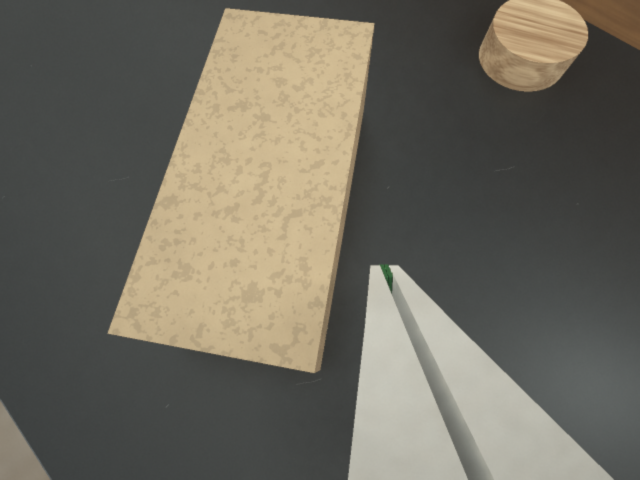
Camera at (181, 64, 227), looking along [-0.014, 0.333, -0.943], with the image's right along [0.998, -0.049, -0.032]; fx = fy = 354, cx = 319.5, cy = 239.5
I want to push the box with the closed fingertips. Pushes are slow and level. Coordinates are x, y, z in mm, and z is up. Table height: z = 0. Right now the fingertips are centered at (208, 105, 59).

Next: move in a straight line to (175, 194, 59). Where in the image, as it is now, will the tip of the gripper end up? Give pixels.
(308, 123)

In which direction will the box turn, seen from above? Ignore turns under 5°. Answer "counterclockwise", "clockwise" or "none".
counterclockwise
